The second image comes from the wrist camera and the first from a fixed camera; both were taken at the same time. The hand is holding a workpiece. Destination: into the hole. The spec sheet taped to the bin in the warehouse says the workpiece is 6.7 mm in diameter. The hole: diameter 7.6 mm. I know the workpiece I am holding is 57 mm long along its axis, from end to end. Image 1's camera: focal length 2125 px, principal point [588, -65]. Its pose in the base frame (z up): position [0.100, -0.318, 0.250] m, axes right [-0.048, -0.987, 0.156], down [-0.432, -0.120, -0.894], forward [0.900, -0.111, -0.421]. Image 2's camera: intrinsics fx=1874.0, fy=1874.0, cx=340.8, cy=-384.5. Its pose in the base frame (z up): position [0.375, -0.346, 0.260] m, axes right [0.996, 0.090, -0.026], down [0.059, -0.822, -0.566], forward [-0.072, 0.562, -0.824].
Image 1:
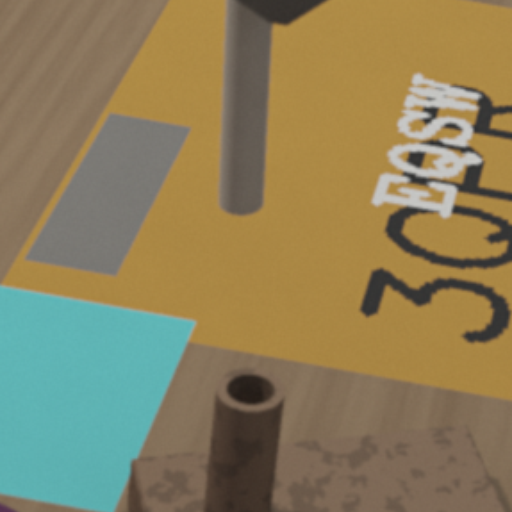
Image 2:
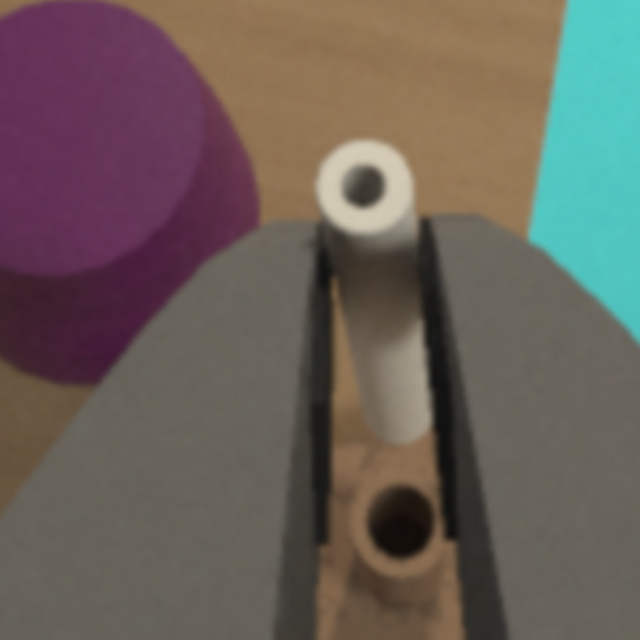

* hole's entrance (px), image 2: [400, 521]
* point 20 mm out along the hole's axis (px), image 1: [262, 284]
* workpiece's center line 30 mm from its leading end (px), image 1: [248, 30]
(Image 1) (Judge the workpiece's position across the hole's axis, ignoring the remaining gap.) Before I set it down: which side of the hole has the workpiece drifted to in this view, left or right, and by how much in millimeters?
Left, 4.5 millimeters
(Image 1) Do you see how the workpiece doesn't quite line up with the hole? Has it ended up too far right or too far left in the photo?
It's ended up too far left.
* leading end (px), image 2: [398, 406]
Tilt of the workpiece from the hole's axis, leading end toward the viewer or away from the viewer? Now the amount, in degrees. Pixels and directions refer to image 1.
away, 3°
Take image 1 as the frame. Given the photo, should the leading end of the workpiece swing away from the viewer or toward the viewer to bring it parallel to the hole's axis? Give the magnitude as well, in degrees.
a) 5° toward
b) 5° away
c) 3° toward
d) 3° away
c
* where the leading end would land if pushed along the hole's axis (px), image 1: [221, 388]
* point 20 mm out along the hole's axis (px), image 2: [400, 487]
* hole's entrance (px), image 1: [250, 389]
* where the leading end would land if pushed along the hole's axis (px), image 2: [398, 476]
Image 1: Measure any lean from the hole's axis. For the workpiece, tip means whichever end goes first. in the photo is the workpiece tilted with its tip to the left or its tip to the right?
right
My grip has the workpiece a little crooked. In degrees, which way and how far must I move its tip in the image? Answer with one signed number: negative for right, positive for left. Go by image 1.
3°
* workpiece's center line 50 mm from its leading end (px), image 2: [368, 220]
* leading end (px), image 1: [241, 202]
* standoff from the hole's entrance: 34.7 mm
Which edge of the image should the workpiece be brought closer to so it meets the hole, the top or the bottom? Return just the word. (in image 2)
bottom
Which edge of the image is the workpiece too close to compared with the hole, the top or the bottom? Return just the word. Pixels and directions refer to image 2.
top
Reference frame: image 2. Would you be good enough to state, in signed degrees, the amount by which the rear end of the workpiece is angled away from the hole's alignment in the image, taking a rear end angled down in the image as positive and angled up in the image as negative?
-3°
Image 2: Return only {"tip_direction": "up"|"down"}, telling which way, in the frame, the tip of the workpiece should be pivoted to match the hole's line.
{"tip_direction": "up"}
